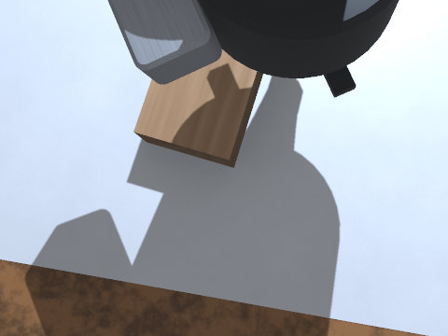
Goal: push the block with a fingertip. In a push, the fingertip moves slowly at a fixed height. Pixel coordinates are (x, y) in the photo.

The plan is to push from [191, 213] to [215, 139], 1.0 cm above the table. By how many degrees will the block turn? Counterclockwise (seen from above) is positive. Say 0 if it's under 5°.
10
